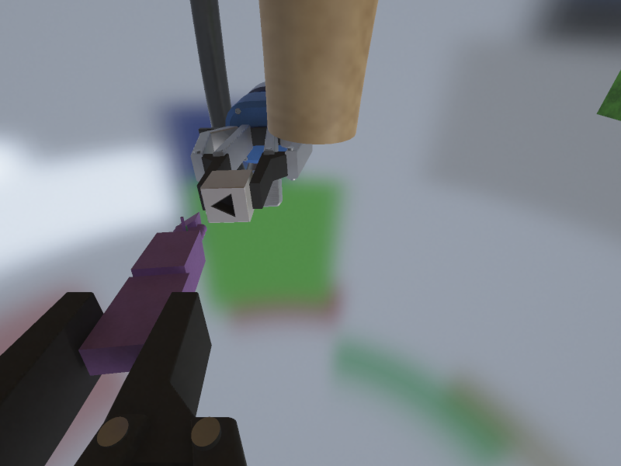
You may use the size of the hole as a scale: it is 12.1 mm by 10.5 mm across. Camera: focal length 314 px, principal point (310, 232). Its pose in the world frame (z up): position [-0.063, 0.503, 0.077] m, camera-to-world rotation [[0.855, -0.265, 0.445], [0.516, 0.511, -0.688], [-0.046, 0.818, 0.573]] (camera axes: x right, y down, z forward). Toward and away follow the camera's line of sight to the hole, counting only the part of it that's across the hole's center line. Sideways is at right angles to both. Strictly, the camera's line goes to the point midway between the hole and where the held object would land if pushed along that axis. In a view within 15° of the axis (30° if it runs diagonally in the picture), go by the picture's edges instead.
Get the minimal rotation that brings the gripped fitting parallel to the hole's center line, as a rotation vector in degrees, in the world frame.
[5, 4, 7]
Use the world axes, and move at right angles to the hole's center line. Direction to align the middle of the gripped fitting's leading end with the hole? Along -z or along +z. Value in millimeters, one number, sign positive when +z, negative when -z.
-2.1
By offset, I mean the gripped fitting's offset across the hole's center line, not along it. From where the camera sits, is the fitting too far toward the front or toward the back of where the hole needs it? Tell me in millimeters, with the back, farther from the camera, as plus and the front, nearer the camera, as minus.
+8.0 mm
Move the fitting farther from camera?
No
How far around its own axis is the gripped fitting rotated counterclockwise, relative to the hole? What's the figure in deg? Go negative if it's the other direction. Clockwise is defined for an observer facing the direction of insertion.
-1.8
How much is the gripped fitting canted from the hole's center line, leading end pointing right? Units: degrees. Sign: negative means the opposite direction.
-2.5
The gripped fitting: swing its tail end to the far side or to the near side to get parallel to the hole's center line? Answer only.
Far side
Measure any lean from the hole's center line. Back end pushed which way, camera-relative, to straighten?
Away from the camera.
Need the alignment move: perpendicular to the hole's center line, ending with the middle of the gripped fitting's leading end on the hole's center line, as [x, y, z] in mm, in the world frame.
[10.4, 6.2, -2.1]
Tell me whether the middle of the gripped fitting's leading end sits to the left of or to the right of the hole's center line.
Left
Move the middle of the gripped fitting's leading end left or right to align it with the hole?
Right
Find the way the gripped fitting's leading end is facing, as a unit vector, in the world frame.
[0.41, -0.90, 0.15]
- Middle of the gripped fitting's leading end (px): (194, 222)
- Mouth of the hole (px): (225, 205)
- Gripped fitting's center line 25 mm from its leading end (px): (181, 247)
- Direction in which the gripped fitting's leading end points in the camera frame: [-0.12, -0.44, 0.89]
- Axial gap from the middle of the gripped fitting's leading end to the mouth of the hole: 14.5 mm
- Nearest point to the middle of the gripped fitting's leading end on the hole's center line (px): (219, 219)
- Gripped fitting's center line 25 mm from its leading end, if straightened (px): (175, 252)
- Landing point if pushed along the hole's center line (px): (203, 208)
